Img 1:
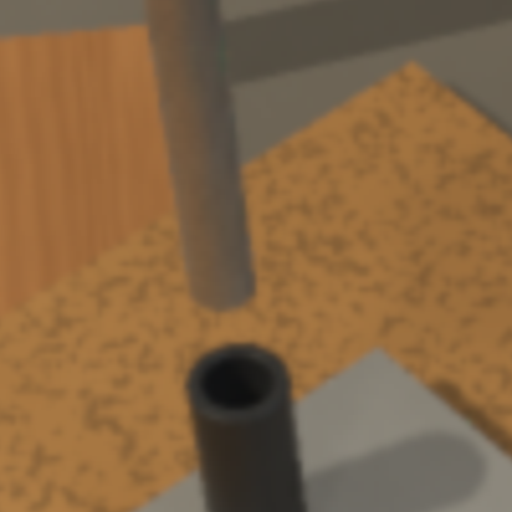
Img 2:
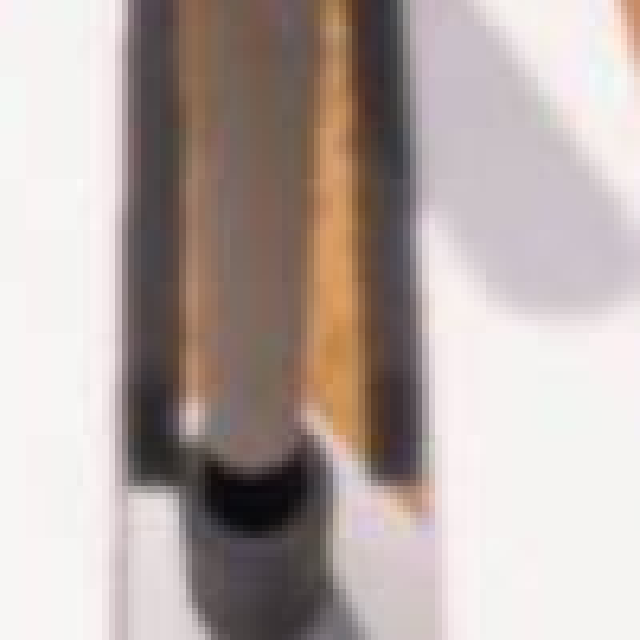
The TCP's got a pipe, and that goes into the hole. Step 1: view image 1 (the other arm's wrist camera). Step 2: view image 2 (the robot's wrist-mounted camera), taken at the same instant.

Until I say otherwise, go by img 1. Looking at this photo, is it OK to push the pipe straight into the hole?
Yes. It's lined up and straight, so slide it straight in.
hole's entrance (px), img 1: [237, 380]
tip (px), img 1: [222, 286]
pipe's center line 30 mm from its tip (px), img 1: [192, 77]
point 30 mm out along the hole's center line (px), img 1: [210, 190]
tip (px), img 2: [251, 418]
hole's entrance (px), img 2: [255, 482]
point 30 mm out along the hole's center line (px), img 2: [252, 355]
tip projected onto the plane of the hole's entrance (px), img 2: [253, 480]
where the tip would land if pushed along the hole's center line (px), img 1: [236, 381]
